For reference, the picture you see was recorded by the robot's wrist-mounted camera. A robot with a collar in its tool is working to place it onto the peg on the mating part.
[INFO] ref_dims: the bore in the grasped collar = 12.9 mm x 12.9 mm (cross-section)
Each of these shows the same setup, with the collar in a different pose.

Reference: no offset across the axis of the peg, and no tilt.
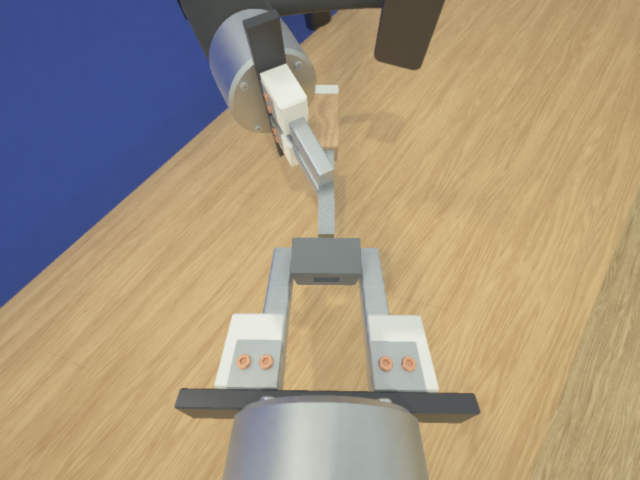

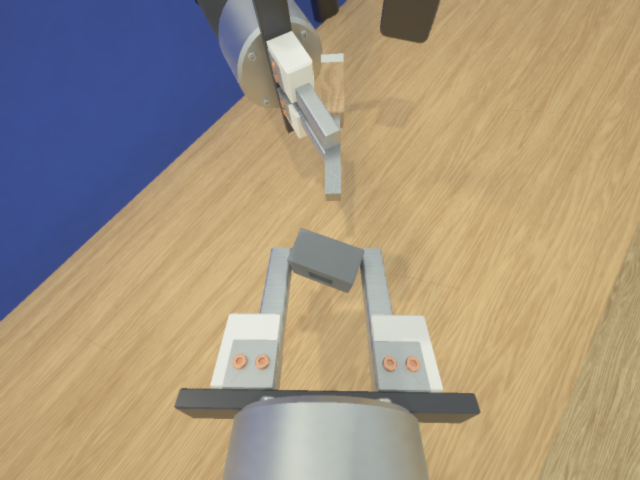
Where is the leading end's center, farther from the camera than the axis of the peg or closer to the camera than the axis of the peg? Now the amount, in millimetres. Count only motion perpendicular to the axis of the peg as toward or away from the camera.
4 mm farther
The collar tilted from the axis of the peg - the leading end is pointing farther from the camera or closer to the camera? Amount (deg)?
0°
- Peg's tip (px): [333, 197]

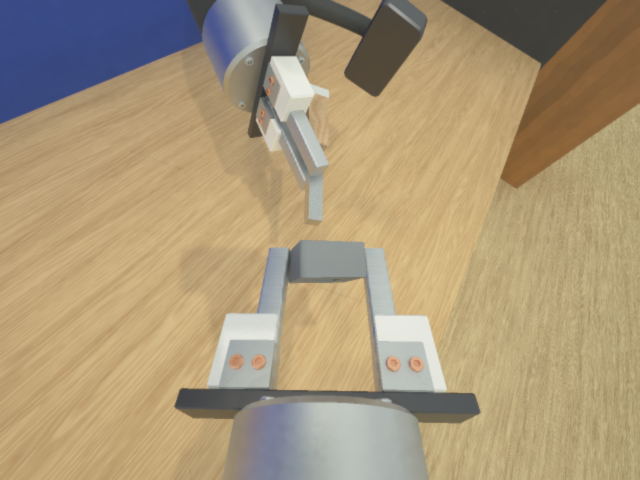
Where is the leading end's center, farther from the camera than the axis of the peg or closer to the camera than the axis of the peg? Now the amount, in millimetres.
13 mm closer
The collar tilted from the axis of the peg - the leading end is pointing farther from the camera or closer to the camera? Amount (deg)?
6° closer
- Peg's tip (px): [313, 222]

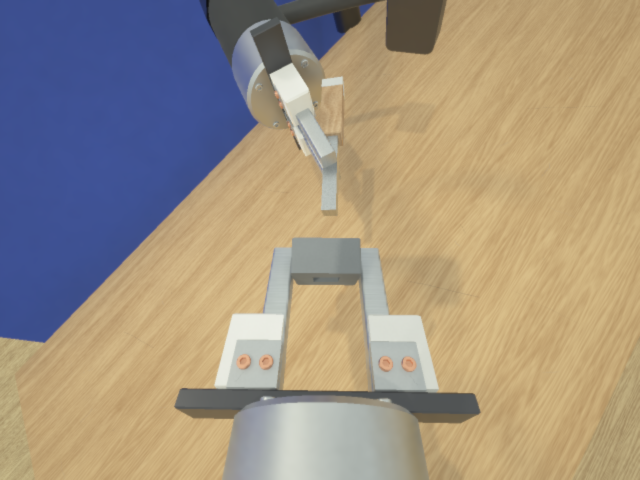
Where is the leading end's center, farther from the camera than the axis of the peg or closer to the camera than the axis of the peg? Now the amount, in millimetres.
9 mm closer
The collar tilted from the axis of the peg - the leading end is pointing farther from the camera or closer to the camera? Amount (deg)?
1° closer
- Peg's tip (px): [329, 212]

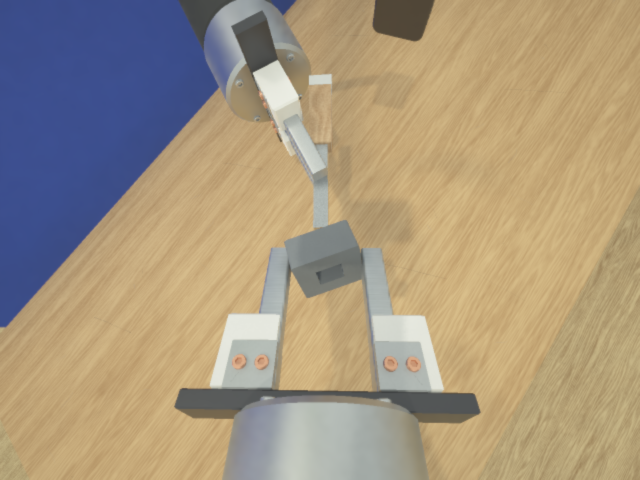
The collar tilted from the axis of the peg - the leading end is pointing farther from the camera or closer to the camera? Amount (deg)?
29° farther
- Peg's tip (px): [321, 228]

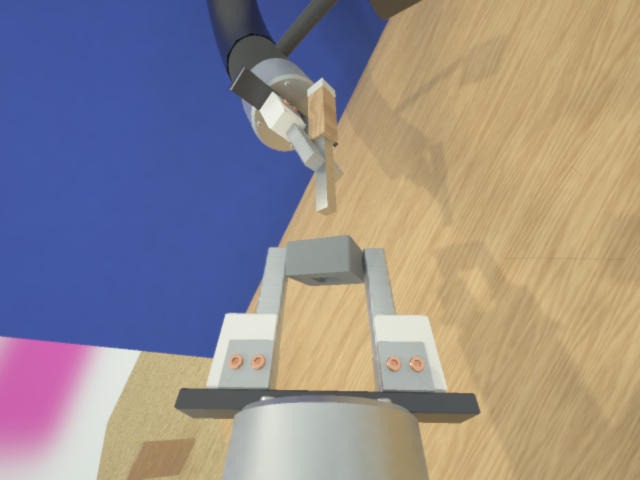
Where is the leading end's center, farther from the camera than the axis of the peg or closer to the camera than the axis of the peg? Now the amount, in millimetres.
10 mm closer
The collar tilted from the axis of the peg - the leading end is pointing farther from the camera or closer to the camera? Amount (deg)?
2° closer
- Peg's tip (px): [326, 211]

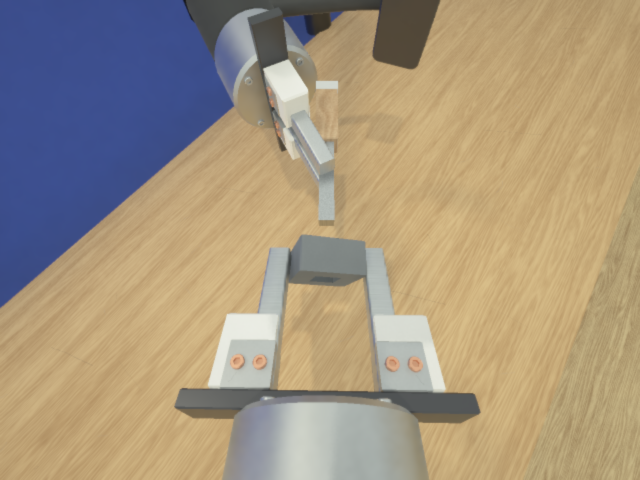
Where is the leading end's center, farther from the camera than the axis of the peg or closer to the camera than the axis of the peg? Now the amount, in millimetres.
3 mm closer
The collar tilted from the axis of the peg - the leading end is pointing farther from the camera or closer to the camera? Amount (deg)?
0°
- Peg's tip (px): [326, 223]
